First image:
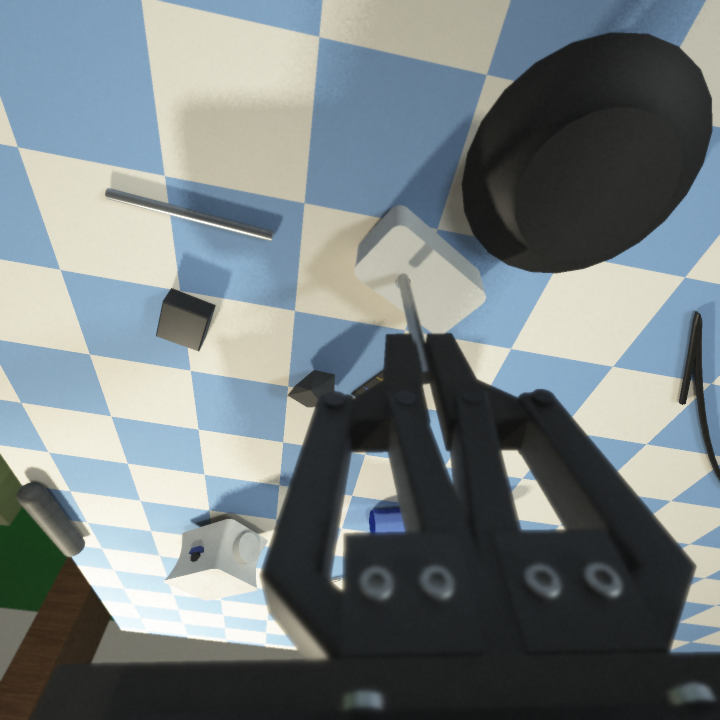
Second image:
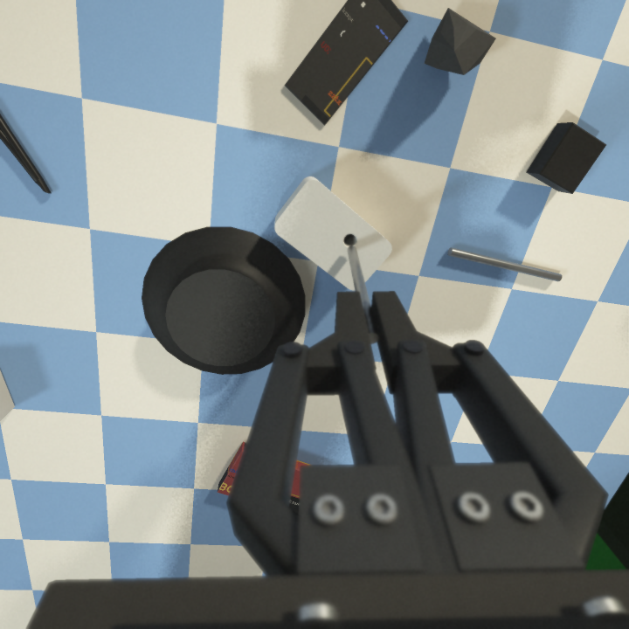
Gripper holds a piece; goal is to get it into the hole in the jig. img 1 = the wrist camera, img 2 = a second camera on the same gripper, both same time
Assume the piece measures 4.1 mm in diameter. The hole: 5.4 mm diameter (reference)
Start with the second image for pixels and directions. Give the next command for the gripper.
Tilt the piece's tail end 4° right and 9° up in the image, pivoting on its tip. Shift the piece 3.4 mm up in the image. Then slide it straight in.
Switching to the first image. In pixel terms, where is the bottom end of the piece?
(403, 278)
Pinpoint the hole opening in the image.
(403, 282)
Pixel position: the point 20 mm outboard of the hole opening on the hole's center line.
(404, 314)
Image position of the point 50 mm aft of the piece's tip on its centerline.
(420, 352)
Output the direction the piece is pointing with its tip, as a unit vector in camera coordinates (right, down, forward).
[-0.02, -0.55, 0.83]
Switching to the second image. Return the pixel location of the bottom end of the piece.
(351, 250)
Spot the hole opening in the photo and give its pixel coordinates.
(350, 240)
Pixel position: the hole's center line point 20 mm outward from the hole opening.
(359, 253)
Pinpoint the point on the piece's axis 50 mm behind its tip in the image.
(366, 316)
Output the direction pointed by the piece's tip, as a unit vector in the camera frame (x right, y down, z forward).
[-0.02, -0.55, 0.83]
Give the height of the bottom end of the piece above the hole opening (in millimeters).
2.6 mm
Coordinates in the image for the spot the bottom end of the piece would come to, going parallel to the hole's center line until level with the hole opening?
(350, 248)
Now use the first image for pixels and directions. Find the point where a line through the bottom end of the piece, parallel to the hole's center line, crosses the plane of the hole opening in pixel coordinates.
(403, 274)
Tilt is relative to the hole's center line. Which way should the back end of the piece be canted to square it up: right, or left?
It should be canted left.
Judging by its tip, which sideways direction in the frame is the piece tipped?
Left
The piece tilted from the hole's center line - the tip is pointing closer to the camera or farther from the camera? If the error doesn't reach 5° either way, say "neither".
Farther
